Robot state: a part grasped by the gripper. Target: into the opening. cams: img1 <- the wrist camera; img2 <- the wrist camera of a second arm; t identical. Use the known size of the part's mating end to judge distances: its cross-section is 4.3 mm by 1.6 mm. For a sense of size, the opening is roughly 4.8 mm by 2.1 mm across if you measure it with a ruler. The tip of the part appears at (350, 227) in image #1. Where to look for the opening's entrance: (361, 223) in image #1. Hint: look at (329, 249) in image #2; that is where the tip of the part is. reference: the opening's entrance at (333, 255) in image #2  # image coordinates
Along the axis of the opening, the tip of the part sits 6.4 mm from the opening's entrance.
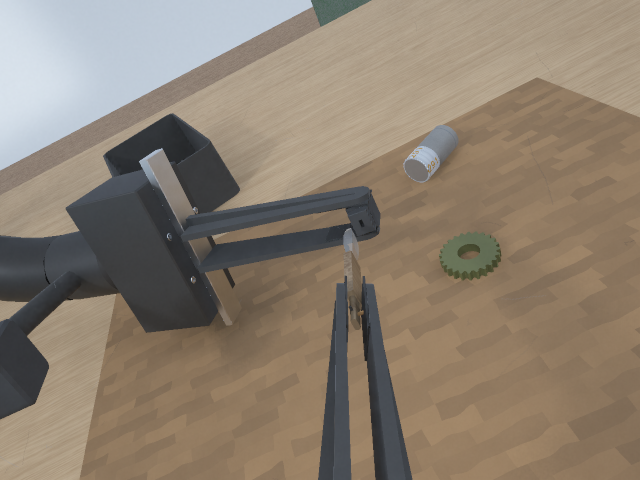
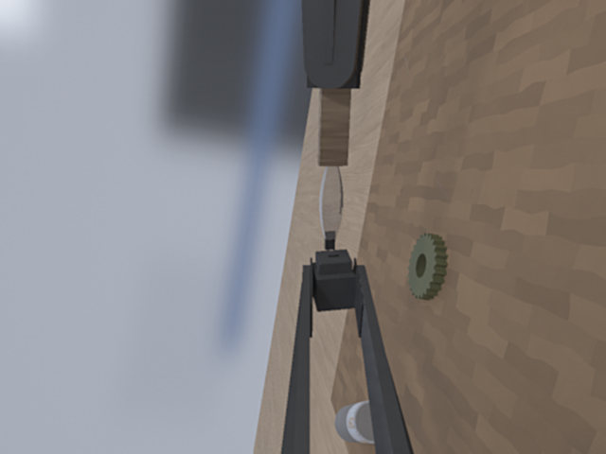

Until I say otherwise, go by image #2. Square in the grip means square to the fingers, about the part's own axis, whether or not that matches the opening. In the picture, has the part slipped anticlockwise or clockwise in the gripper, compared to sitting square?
anticlockwise

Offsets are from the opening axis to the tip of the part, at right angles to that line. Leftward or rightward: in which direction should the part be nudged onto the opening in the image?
Rightward

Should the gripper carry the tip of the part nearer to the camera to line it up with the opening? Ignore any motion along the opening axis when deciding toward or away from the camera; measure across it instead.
No

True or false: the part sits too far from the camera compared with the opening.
False

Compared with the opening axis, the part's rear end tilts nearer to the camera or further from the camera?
Further

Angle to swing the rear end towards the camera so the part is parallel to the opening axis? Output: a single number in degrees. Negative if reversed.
+7

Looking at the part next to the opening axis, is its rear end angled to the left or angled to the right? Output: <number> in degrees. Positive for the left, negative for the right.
-1

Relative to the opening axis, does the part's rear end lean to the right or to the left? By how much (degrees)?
1° right

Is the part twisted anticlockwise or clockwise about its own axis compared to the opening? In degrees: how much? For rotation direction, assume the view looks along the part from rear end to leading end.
Hard to tell from this view: probably between 19° clockwise and 12° anticlockwise. A closer look or another angle would help.

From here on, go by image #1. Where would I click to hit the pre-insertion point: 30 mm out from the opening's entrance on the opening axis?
(357, 250)

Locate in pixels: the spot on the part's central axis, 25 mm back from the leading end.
(351, 250)

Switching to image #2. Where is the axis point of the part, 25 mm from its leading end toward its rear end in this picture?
(331, 190)

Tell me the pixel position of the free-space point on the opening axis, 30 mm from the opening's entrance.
(334, 191)

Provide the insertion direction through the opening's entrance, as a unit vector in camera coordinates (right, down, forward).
[0.01, 0.89, 0.46]

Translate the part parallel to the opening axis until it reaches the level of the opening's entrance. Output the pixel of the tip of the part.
(329, 262)

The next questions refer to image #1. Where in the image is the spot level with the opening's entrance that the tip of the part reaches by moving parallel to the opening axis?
(351, 222)

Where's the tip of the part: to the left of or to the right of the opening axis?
Left
